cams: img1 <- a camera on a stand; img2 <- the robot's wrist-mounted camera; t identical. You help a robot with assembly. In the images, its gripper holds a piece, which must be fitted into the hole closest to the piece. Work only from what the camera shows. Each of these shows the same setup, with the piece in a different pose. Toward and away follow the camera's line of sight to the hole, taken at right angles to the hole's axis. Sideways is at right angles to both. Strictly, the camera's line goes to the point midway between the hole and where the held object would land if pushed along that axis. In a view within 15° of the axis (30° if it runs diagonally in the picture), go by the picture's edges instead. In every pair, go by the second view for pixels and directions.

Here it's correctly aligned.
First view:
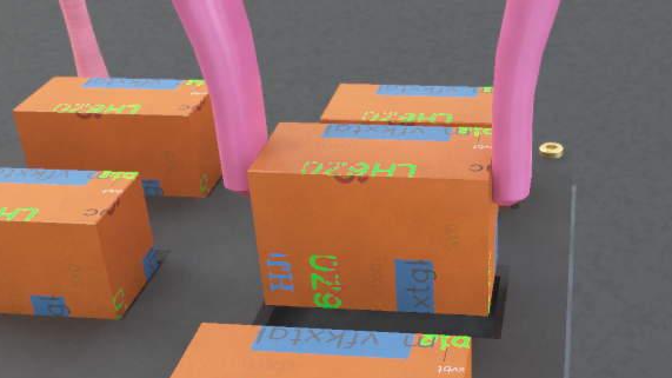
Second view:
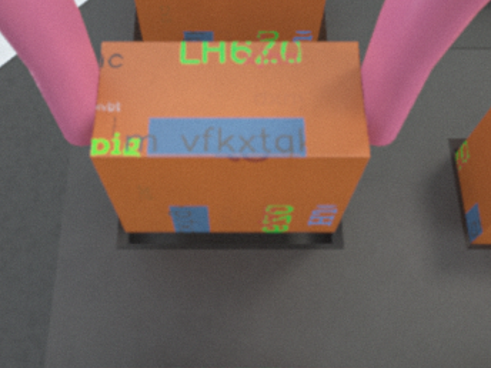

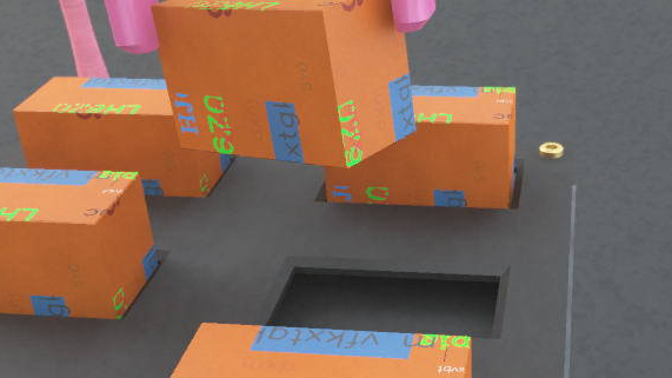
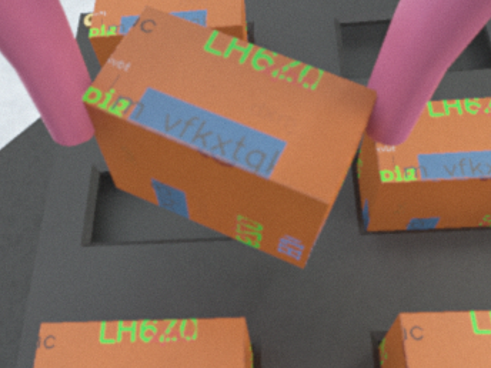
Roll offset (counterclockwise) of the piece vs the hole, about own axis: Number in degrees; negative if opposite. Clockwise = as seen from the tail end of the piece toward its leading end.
-25.4

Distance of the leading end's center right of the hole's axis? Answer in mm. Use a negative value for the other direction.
14

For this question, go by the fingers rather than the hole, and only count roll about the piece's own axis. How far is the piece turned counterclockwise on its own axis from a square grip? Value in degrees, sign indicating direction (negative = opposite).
-25.4

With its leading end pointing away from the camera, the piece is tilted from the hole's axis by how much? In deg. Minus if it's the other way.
6.1

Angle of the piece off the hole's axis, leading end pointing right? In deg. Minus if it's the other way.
-4.1
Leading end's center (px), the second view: (230, 184)

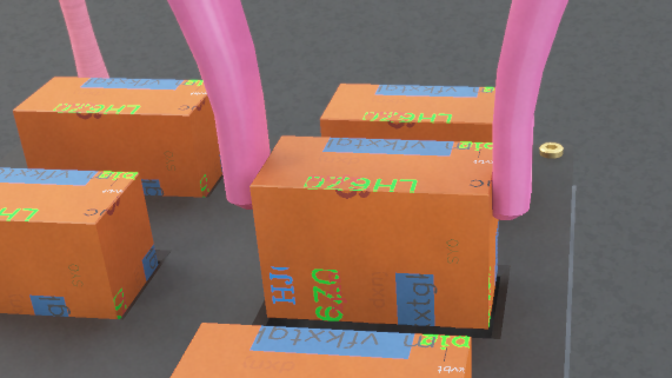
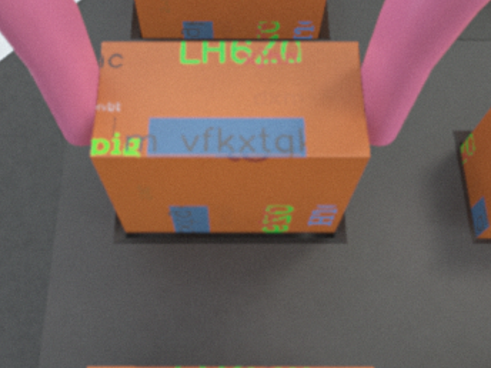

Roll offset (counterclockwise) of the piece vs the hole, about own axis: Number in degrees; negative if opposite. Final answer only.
0.0

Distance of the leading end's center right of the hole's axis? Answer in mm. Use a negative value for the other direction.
0

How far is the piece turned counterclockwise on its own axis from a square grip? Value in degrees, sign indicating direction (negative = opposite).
0.0

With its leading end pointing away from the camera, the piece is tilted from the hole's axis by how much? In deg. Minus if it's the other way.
0.0

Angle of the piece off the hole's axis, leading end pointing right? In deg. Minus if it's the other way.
0.2
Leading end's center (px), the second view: (230, 184)

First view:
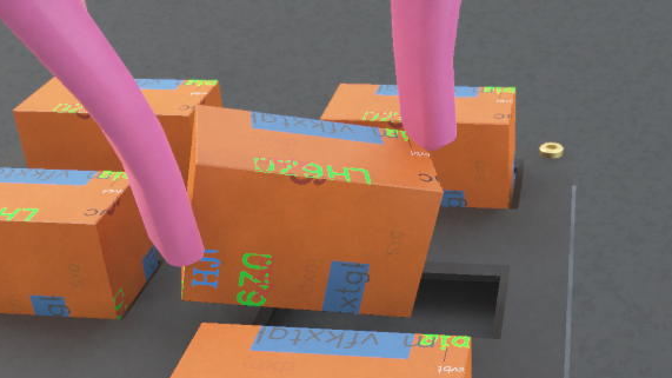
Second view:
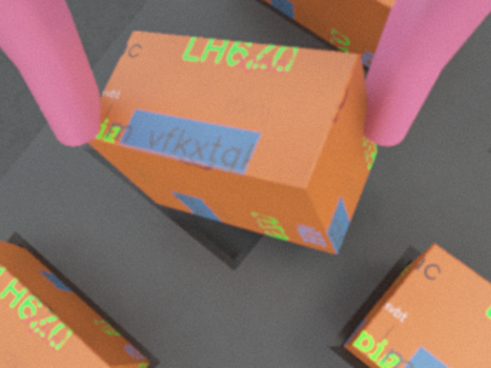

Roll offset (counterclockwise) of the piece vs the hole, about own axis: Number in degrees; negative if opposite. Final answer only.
18.4

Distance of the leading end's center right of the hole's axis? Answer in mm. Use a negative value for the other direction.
11

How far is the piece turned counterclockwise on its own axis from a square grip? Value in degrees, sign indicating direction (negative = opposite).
-24.1

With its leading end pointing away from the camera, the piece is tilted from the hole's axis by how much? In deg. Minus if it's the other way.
-13.5

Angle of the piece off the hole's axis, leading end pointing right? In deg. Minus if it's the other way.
5.8
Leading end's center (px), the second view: (259, 179)

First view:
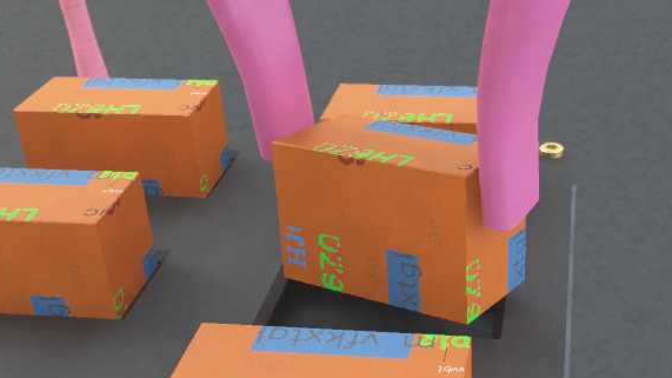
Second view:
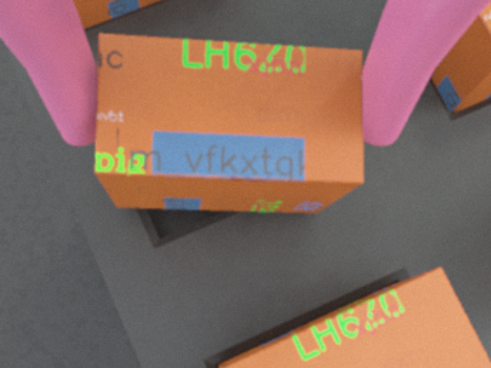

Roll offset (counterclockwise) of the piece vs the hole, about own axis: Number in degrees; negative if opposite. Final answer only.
-24.7

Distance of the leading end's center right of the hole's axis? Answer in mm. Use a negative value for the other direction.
-2

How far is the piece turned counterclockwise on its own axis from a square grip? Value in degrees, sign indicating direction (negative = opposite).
-0.6

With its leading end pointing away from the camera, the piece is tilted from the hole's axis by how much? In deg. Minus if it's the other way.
5.5

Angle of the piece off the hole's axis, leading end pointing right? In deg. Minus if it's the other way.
-3.9
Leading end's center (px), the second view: (219, 159)

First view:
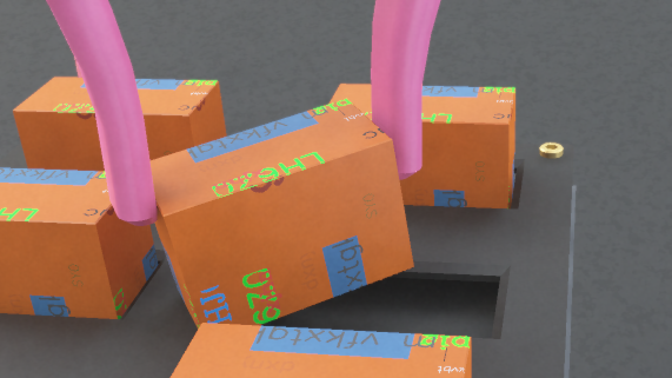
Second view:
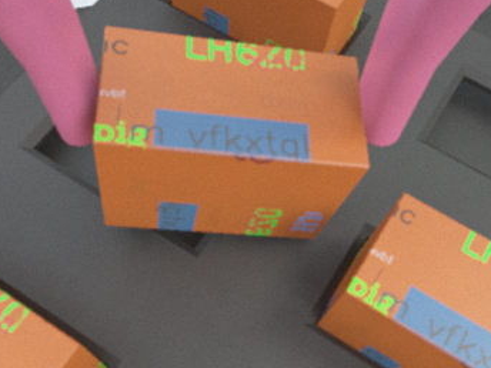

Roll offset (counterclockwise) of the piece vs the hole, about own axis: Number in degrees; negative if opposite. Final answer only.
33.0

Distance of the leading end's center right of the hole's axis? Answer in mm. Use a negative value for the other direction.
14

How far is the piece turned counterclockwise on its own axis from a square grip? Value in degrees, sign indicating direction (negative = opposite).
0.3

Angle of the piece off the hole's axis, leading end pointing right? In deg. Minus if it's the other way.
-6.9
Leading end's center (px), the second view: (213, 184)
